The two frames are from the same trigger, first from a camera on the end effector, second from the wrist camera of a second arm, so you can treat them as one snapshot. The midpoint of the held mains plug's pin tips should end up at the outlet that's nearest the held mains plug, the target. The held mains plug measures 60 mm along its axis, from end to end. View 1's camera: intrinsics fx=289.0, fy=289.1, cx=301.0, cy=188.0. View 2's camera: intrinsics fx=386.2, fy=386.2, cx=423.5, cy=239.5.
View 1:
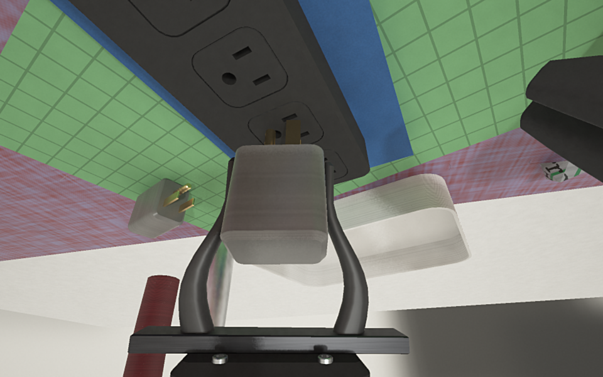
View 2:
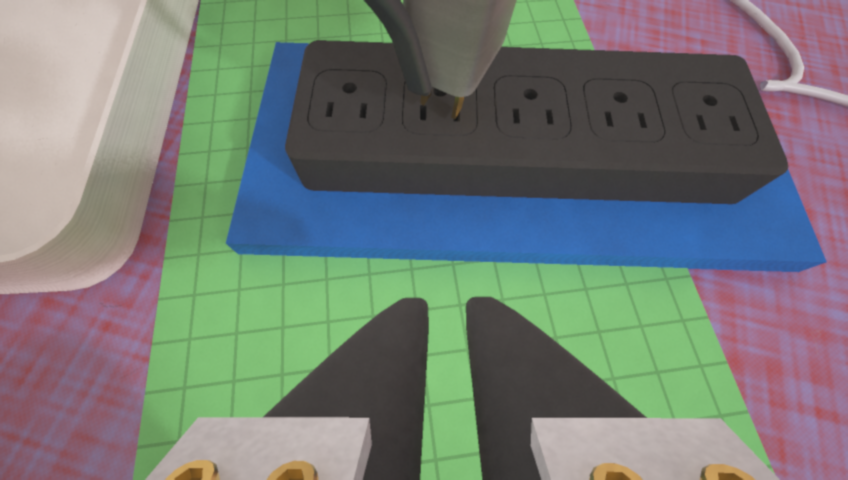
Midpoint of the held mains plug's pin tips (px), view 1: [283, 131]
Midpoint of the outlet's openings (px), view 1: [286, 130]
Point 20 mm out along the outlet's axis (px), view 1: [286, 163]
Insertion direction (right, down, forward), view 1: [-0.02, -0.84, 0.55]
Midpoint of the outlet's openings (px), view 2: [440, 102]
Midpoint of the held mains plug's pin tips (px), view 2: [446, 97]
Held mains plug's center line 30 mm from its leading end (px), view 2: [459, 25]
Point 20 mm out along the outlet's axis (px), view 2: [443, 59]
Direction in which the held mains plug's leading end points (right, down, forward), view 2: [-0.07, 0.40, 0.92]
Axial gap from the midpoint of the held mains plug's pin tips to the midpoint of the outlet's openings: 2.6 mm
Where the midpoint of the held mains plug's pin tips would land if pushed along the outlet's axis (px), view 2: [446, 102]
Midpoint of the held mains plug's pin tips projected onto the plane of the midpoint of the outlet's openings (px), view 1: [283, 127]

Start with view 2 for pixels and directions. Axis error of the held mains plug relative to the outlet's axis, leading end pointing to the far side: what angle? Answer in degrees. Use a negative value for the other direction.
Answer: 0

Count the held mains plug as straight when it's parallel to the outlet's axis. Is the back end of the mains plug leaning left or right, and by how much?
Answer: Right, 3°

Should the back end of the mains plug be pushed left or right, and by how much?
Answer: Left, 3°

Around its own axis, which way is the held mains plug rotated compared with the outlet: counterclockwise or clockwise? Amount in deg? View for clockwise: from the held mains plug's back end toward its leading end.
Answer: Clockwise, 25°

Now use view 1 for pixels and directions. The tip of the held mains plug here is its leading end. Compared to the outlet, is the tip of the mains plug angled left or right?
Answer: Right.

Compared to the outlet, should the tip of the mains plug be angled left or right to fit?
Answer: Left.
